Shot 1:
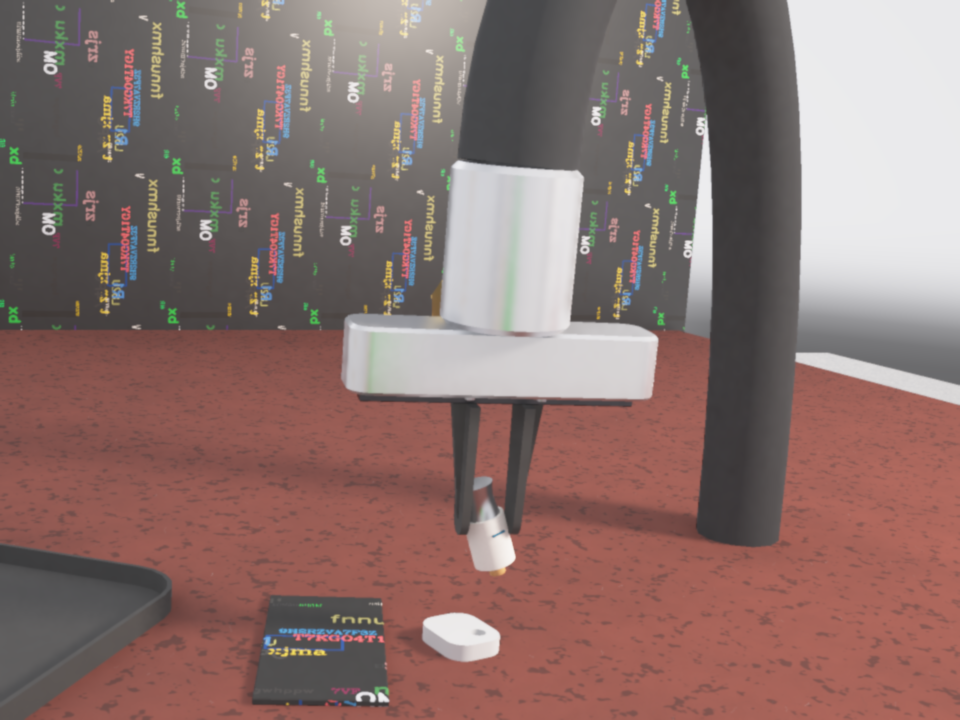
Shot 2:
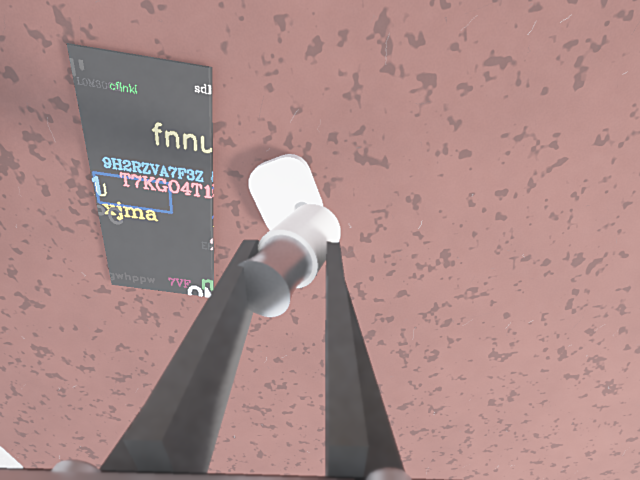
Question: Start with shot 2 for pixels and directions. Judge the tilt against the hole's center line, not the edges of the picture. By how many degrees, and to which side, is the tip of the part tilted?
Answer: 18° to the right
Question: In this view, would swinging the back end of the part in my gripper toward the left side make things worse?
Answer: Yes
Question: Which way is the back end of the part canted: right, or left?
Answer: It's canted left.
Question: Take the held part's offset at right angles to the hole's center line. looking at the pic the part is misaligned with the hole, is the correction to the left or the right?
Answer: to the left
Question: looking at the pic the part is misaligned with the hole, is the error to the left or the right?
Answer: to the right
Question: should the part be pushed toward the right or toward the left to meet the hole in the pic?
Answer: toward the left
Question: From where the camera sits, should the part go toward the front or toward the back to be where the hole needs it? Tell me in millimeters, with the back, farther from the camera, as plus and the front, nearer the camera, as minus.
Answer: +6 mm
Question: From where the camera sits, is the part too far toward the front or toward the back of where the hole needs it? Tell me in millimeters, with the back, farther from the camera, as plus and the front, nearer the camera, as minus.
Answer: -6 mm
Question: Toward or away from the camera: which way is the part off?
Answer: Toward the camera
